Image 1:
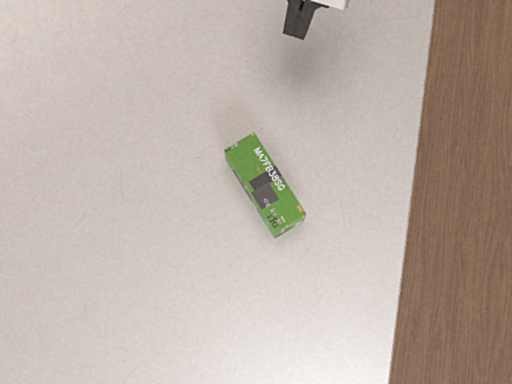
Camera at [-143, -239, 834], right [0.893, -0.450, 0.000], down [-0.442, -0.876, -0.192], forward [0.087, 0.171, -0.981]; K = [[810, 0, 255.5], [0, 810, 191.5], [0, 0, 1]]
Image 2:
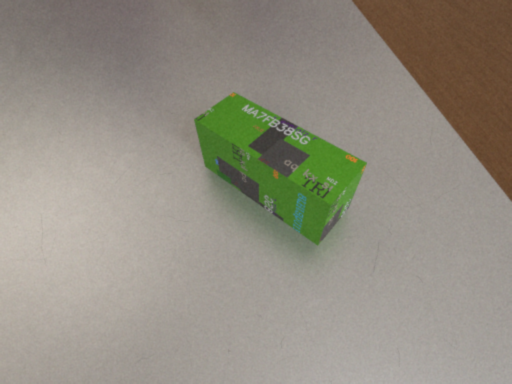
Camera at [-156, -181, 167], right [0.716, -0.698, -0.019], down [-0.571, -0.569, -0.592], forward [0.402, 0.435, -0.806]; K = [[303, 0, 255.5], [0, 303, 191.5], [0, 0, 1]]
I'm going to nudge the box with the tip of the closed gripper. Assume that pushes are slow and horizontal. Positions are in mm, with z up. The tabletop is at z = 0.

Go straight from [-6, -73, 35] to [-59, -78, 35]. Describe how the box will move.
It slides, and turns counterclockwise by about 25° (seen from above).
